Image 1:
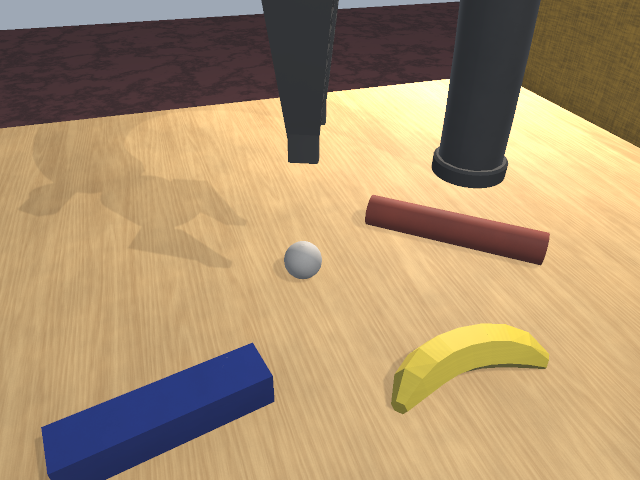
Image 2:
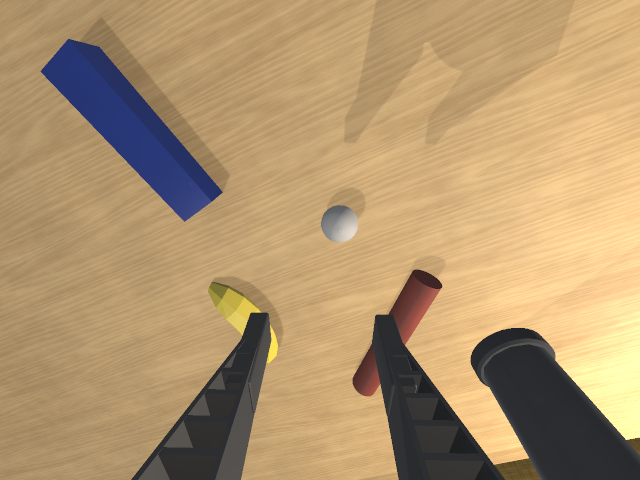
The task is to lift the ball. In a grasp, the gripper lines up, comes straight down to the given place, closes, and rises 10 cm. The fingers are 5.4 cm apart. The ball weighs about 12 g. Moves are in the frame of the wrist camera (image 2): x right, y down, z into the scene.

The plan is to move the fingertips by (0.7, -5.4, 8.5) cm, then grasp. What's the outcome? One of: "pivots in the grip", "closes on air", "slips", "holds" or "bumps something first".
closes on air

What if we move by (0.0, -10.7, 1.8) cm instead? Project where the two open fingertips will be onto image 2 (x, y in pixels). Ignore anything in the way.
(276, 135) and (367, 136)

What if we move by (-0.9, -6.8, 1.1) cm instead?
(257, 200) and (353, 201)

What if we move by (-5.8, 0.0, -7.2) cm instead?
(2, 413) and (206, 417)

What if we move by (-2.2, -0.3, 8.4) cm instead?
(262, 292) and (327, 292)
